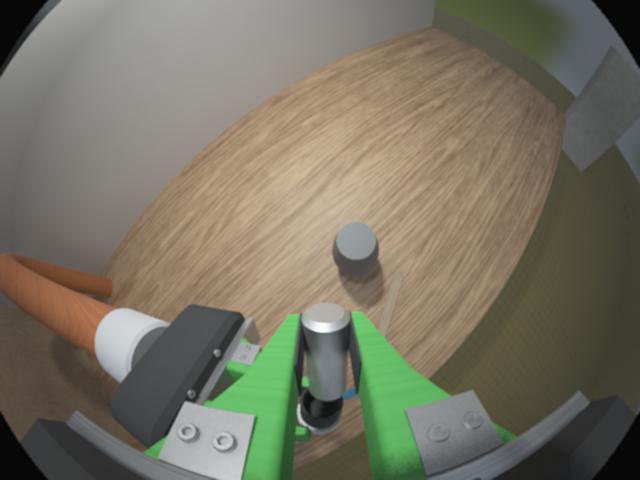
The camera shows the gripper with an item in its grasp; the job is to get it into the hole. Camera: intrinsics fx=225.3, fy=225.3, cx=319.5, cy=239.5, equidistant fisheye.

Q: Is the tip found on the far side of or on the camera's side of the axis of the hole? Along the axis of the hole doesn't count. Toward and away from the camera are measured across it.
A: far side
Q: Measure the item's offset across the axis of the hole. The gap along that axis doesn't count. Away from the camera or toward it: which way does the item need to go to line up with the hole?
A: toward
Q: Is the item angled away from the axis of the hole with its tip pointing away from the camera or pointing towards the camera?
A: towards
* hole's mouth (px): (321, 401)
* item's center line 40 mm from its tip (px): (325, 321)
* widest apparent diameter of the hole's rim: 39 px
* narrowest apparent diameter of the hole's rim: 33 px
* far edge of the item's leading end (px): (329, 378)
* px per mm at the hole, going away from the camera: 1.7
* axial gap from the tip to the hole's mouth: 13 mm
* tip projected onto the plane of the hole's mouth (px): (325, 398)
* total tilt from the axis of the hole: 12 degrees
